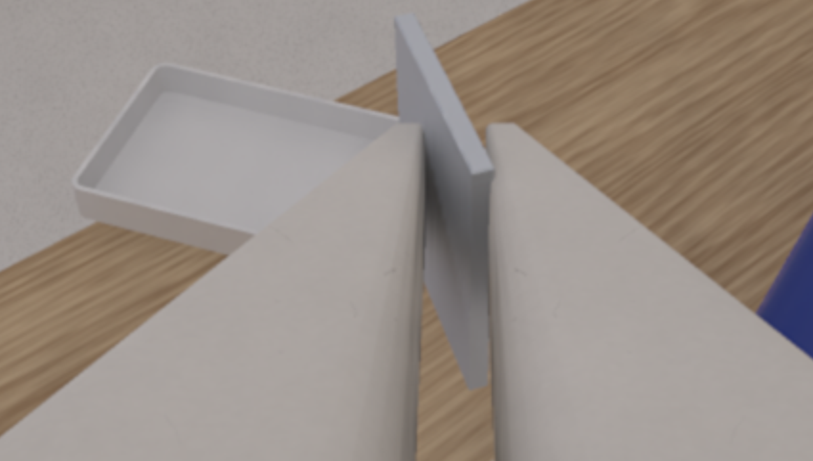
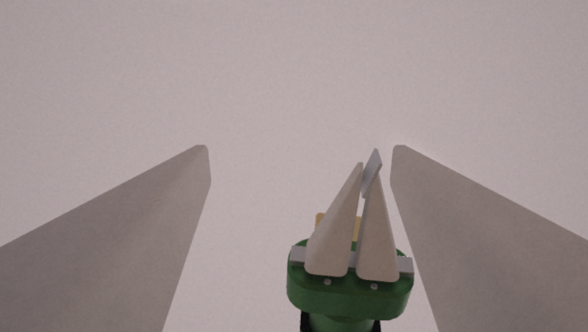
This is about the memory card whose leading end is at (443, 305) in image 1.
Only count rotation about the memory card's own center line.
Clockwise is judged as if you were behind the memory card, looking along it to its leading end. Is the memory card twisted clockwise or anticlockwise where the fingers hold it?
anticlockwise
